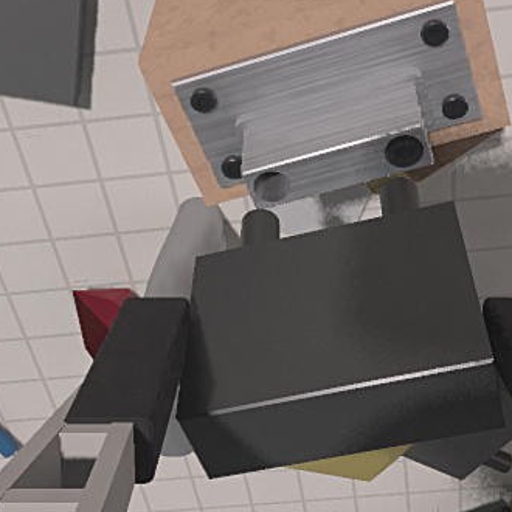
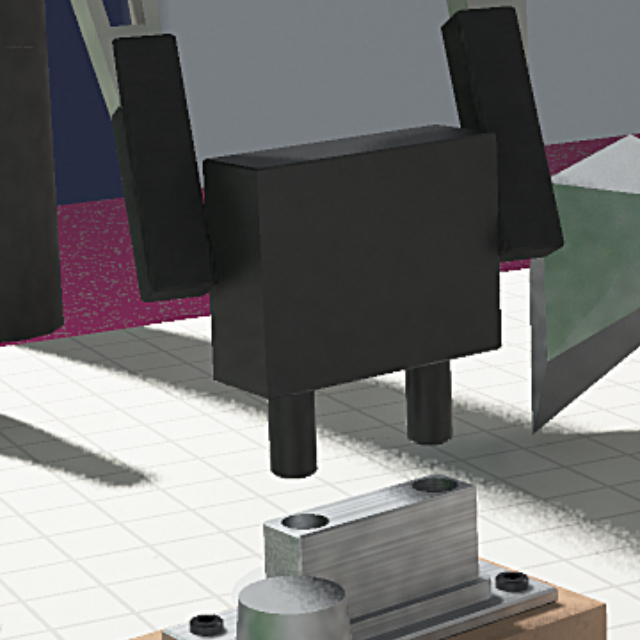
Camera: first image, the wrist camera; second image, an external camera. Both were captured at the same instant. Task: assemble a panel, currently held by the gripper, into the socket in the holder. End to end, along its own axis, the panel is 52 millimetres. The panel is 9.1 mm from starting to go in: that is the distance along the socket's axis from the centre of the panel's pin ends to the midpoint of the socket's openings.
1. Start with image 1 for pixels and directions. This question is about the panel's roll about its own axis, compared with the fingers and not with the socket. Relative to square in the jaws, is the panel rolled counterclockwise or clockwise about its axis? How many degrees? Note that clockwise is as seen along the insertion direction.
Counterclockwise, 16°

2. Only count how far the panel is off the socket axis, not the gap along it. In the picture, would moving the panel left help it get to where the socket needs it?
No

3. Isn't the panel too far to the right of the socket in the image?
No

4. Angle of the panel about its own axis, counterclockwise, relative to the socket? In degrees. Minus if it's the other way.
-3

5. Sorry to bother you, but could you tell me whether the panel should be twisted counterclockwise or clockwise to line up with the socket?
Counterclockwise

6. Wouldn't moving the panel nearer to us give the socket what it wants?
Yes
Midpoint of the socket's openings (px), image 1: (337, 169)
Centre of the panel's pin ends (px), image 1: (328, 206)
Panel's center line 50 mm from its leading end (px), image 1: (342, 414)
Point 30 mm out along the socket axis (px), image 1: (345, 270)
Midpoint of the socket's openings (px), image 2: (371, 503)
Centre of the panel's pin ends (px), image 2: (363, 456)
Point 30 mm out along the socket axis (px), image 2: (364, 328)
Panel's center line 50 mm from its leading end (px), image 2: (351, 156)
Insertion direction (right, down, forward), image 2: [0.06, 0.98, 0.17]
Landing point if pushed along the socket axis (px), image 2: (365, 508)
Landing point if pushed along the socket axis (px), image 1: (327, 179)
